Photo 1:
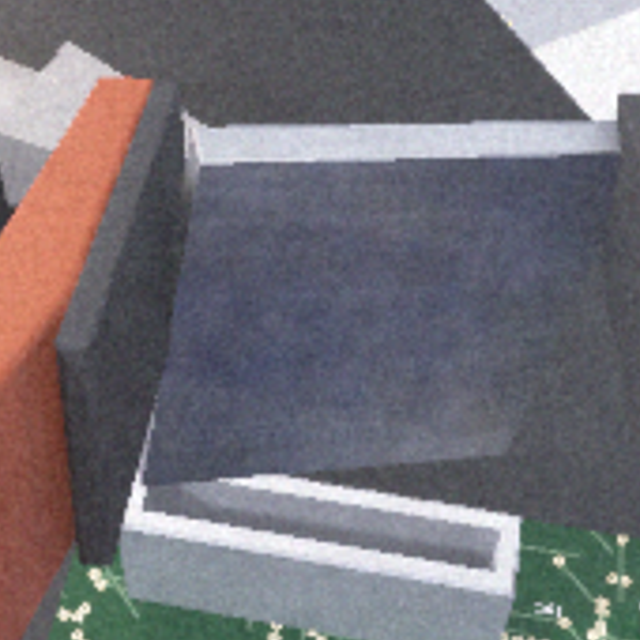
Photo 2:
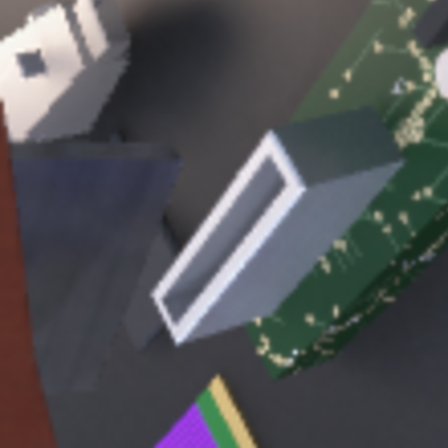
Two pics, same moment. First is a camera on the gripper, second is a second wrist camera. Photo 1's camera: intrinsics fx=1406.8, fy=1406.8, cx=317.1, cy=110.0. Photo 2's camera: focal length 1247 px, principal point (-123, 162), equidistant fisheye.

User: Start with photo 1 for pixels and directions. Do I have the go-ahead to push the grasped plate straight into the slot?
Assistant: Not yet. Tilt the grasped plate's back end 9 deg left and 8 deg closer to the camera, pivoting on its leading end. Roll it 22 deg clockwise, as seen from its back end. Then guide it straight in.
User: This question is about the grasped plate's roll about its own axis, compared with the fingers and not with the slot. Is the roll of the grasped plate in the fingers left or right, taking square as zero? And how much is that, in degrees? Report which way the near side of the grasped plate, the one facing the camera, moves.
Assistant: 17 deg right
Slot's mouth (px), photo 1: (320, 519)
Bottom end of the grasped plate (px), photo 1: (324, 454)
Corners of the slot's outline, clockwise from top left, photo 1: (151, 469), (500, 529), (497, 572), (140, 510)
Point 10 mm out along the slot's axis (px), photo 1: (324, 466)
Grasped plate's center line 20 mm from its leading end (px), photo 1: (374, 298)
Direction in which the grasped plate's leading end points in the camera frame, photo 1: [-0.19, 0.75, 0.63]
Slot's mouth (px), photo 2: (219, 247)
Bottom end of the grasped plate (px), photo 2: (131, 273)
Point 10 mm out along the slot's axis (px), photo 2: (148, 267)
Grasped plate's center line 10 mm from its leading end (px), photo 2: (54, 276)
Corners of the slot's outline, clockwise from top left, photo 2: (269, 152), (287, 184), (175, 327), (160, 299)
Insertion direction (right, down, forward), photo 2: [0.92, -0.19, 0.34]
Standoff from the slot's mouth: 12 mm
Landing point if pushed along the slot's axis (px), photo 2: (219, 248)
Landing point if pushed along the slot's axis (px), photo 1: (320, 521)
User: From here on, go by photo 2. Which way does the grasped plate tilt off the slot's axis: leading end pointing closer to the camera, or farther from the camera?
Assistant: Farther
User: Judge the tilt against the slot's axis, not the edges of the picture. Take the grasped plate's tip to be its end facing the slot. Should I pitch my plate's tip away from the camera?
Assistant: No.
